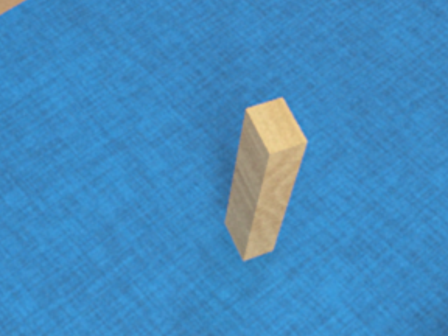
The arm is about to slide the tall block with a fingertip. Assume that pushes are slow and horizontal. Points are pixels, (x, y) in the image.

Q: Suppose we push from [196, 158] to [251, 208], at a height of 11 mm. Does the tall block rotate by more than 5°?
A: Yes.
